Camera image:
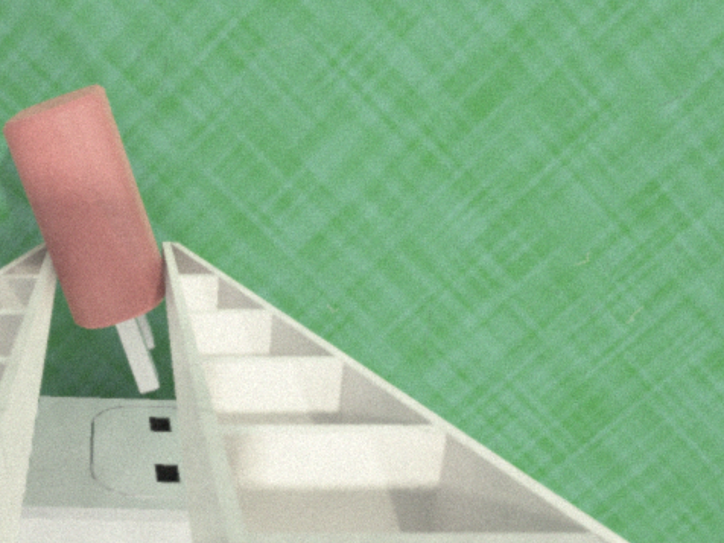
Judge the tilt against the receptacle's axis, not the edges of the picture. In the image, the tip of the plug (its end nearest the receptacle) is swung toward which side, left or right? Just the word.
right
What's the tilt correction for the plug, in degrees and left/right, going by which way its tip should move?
21° left
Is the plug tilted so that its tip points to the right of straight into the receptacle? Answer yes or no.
yes
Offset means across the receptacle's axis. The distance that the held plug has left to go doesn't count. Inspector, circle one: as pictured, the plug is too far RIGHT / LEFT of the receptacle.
Left
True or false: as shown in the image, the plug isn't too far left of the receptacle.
False
